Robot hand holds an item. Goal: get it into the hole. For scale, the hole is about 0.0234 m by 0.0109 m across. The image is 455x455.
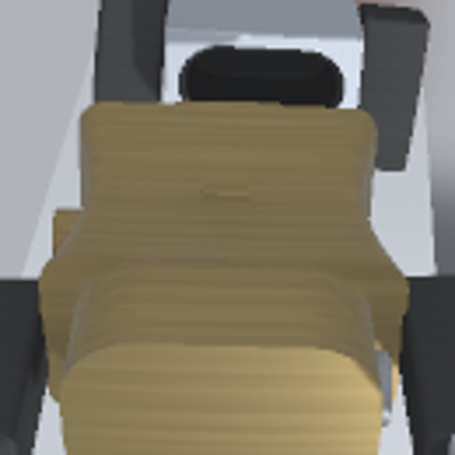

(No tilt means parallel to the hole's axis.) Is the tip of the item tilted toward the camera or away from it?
toward
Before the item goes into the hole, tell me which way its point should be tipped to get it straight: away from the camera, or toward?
Away
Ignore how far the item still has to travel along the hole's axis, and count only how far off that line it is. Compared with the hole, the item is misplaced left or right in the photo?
Left
